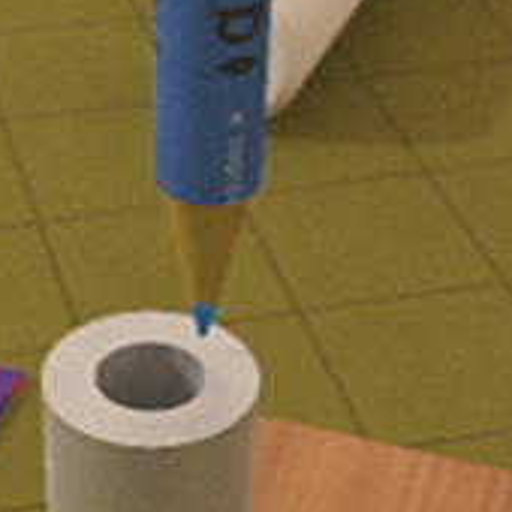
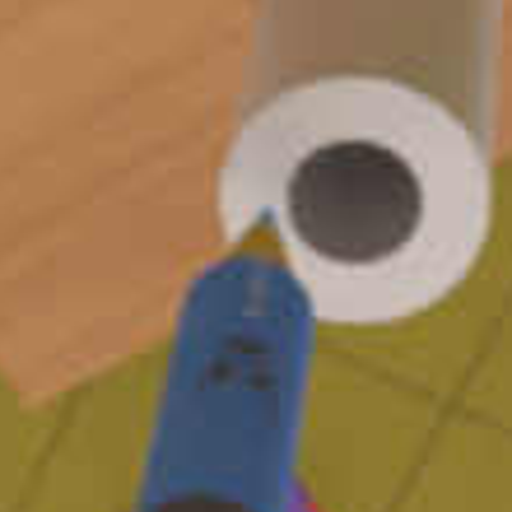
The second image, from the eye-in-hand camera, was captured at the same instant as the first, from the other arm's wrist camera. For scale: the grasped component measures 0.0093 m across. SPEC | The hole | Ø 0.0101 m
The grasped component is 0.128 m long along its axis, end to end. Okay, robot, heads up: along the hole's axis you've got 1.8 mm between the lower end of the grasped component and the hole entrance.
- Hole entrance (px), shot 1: (150, 376)
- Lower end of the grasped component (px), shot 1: (202, 333)
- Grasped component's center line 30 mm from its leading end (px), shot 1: (212, 32)
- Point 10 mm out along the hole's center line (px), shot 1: (151, 285)
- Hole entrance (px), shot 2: (354, 202)
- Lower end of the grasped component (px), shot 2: (267, 212)
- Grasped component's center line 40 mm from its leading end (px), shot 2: (216, 487)
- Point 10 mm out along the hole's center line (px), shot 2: (345, 263)
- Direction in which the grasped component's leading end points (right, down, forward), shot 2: [0.12, -0.54, 0.83]
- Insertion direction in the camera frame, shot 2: [0.12, -0.54, 0.83]
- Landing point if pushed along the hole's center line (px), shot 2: (269, 201)
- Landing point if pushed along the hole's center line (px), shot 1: (202, 349)
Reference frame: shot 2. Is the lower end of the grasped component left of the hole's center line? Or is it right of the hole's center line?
Left
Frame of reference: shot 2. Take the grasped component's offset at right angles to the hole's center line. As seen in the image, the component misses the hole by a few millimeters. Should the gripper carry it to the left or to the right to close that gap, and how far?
To the right, 6.1 mm
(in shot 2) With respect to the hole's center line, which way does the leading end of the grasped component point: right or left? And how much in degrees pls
0 degrees
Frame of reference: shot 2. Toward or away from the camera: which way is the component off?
Away from the camera
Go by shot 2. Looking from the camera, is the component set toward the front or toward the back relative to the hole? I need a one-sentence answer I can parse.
It is set toward the back.
